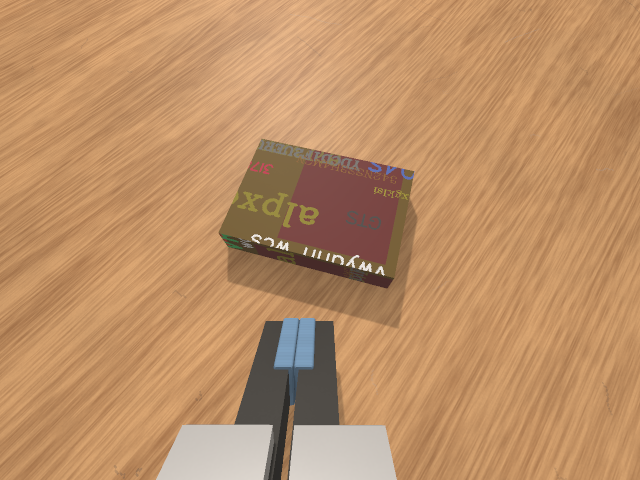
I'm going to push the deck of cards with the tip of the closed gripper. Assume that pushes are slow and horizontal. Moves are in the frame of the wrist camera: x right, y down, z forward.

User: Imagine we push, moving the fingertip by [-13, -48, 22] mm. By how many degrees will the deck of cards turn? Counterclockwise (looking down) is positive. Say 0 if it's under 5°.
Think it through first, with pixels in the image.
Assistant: The push goes from [300, 335] to [276, 225].
In the image, it goes mostly up.
The center of mass is at [320, 209].
The push's line passes left of the center of mass.
Pushing up, left of the center of mass, turns it clockwise.
Answer: -15
